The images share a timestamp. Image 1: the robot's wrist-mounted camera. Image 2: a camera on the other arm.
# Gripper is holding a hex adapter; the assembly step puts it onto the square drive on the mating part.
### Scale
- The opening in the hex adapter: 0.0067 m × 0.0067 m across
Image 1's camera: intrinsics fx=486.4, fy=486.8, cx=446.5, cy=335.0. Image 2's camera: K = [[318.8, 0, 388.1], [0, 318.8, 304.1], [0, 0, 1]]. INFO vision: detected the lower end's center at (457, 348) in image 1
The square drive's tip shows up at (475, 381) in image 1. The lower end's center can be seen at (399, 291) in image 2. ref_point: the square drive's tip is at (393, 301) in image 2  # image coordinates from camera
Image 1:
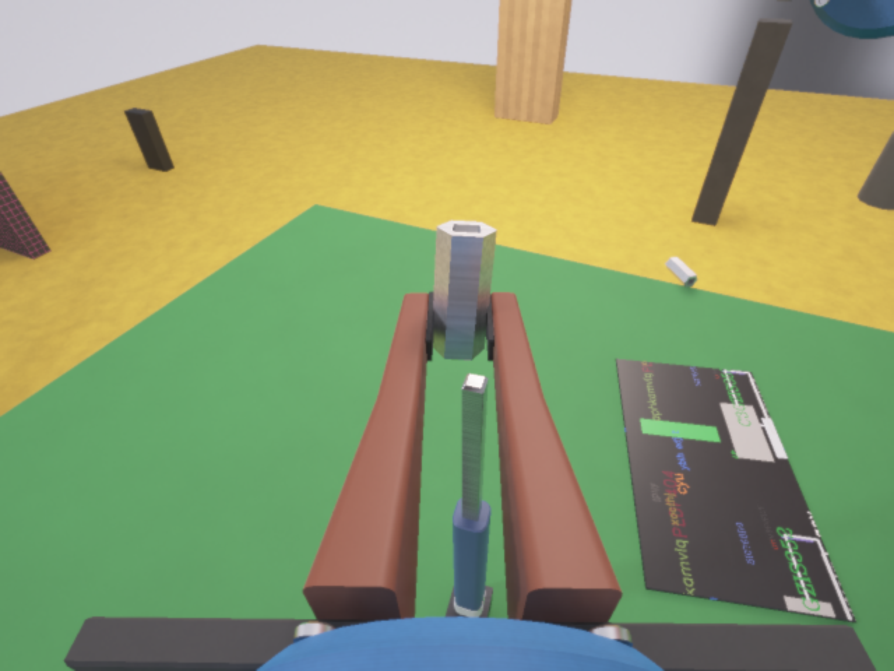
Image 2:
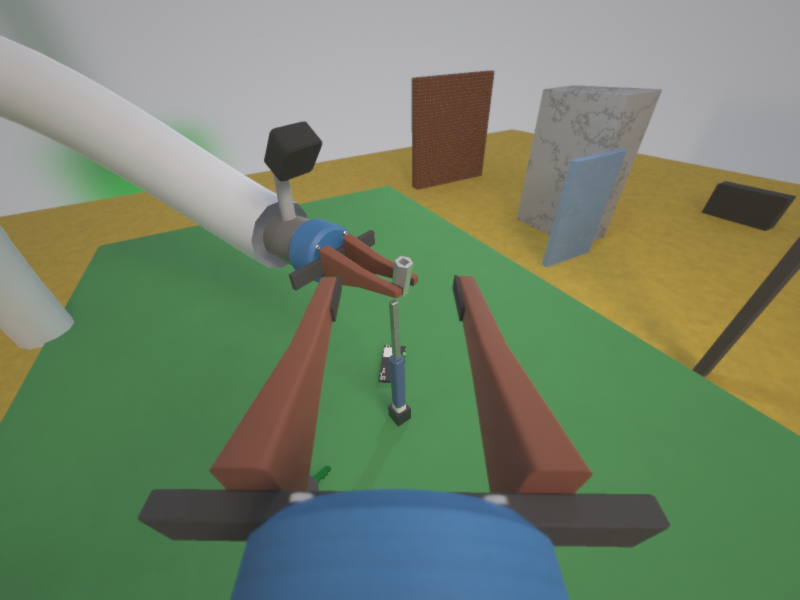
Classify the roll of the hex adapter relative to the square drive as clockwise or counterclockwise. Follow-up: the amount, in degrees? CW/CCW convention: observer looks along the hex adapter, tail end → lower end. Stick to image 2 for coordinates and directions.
16° counterclockwise

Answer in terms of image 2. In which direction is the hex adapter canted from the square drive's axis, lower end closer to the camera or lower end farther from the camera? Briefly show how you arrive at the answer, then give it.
Lower end at (399, 291)
30 mm back along its center line: (403, 265)
If it were straight, that would be at (398, 260)
The difference has a component of 3.8 px closer to the camera
At about 0.65 px/mm, that's 3.8 / 0.65 = 5.8 mm
Its tail end leans asin(5.8 / 30) = 11° that way, so its lower end points farther from the camera
Answer: farther

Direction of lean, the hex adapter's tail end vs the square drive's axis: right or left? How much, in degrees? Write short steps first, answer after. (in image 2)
Lower end at (399, 291)
30 mm back along its center line: (403, 265)
If it were straight, that would be at (398, 260)
The difference has a component of 4.6 px right
At about 1.27 px/mm, that's 4.6 / 1.27 = 3.6 mm
Its tail end leans asin(3.6 / 30) = 7° that way, so its lower end points left
Answer: 7° right

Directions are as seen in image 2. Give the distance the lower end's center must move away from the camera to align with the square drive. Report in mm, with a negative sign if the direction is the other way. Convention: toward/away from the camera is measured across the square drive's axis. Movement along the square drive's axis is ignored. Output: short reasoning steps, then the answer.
Image 2: lower end at (399, 291), square drive at (393, 301)
Image 1: lower end at (457, 348), square drive at (475, 381)
Let g be the gap along the axis, d the offset away from image 2's camera, and s the offset to the right in image 2
s ≈ 5.7 mm
In image 2 it looks 8.2 mm out along the axis: 0.79 g + 0.61 d - 0.01 s = 8.2
In image 1 it looks 8.7 mm out along the axis: 0.69 g - 0.49 d + 0.53 s = 8.7
Solving: g = 9.3 mm, d = 1.5 mm
Answer: -1.5
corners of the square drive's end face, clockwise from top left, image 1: (468, 372), (486, 376), (481, 389), (463, 385)
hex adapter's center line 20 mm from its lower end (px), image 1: (462, 280)
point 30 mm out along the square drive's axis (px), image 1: (477, 294)
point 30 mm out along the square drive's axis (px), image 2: (391, 271)
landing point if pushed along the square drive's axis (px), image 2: (400, 299)
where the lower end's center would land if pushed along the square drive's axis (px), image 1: (458, 372)
